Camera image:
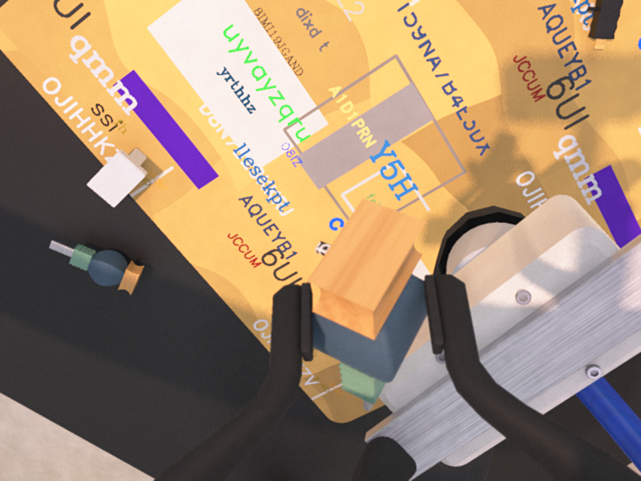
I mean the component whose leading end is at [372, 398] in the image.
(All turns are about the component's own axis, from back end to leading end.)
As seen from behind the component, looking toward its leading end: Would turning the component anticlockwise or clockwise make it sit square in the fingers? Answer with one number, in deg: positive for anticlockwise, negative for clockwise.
+30
